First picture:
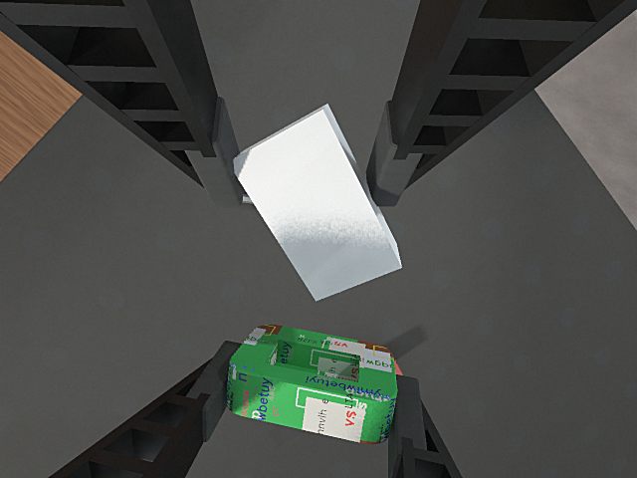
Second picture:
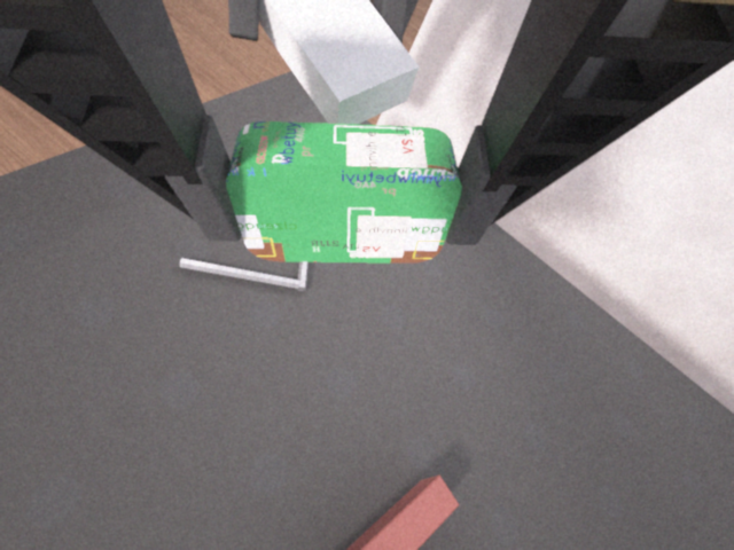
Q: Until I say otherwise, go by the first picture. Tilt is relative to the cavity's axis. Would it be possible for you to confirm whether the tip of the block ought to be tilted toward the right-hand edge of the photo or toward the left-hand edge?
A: It ought to be tilted toward the left-hand edge.
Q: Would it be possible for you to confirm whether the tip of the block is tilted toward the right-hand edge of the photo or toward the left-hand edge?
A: It is tilted toward the right-hand edge.
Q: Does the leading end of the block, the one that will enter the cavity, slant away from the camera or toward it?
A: away
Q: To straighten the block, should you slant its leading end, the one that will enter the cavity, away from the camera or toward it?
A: toward
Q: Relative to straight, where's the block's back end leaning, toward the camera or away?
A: It's leaning toward the camera.
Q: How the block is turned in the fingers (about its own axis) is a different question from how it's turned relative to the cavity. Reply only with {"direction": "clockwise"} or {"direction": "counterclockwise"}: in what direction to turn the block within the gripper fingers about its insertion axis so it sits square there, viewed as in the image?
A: {"direction": "counterclockwise"}
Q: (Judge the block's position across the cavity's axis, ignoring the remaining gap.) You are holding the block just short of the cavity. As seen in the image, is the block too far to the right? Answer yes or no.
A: Yes
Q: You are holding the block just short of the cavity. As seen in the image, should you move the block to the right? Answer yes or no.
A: No
